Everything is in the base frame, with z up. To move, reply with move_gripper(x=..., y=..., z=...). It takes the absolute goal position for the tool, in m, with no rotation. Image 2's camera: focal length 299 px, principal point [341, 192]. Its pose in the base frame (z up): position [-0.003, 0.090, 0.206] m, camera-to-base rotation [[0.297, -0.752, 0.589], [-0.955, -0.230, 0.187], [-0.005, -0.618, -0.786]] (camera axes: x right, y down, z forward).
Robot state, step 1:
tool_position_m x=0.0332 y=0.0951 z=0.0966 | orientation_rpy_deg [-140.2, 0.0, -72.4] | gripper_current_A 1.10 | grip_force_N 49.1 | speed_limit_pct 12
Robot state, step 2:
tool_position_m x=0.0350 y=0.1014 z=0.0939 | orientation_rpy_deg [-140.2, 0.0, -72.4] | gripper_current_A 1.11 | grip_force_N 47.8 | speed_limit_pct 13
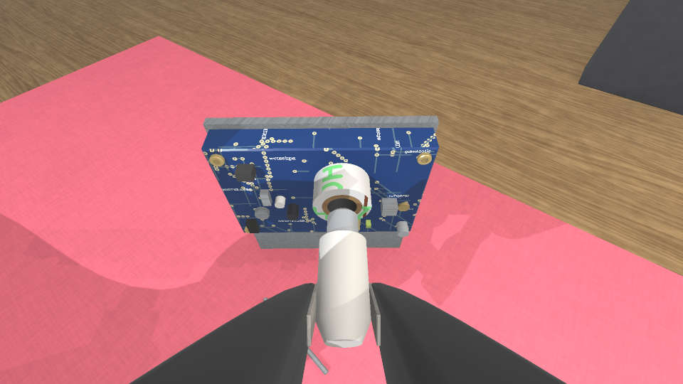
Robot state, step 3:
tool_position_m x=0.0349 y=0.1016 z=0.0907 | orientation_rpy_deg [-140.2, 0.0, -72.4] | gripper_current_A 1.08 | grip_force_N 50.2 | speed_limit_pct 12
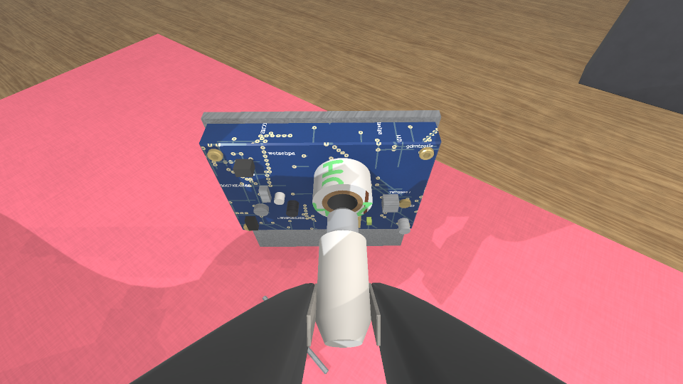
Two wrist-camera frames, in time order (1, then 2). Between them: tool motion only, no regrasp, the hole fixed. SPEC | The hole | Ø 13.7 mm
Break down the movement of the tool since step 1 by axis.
x=0.0017 y=0.0065 z=-0.0059
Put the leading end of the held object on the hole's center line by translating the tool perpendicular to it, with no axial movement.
move_gripper(x=0.0349, y=0.1016, z=0.0908)
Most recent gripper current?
1.08 A
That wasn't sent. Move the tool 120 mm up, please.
move_gripper(x=0.0349, y=0.1016, z=0.2107)
